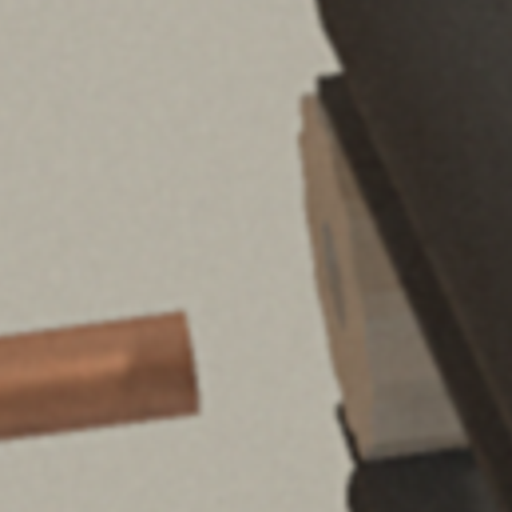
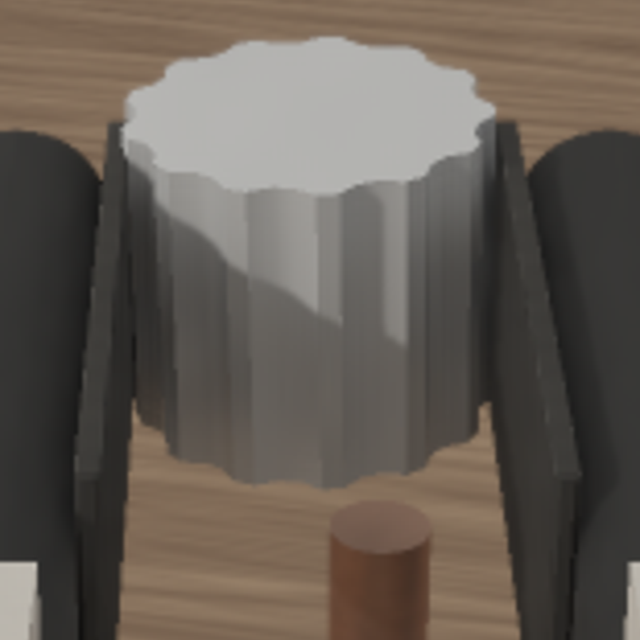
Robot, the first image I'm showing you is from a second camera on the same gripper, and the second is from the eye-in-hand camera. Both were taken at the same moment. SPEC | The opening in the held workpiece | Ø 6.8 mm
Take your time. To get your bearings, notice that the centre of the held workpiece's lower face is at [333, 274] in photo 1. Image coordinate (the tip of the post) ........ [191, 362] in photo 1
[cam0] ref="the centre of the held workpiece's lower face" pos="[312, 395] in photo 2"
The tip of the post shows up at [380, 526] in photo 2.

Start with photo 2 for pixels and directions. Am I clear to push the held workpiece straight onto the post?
No. Shift the held workpiece 4 mm right and 1 mm towards the camera. Then push it straight on.
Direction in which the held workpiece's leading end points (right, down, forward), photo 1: [-0.98, 0.16, 0.10]
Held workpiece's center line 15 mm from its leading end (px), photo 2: [308, 182]
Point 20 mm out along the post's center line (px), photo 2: [386, 247]
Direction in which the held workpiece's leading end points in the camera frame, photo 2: [0.03, 0.88, 0.47]
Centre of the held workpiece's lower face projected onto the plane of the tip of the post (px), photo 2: [311, 518]
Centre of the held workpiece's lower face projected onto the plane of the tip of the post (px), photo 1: [183, 294]
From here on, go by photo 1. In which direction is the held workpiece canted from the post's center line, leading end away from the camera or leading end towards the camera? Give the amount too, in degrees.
Away, 2°
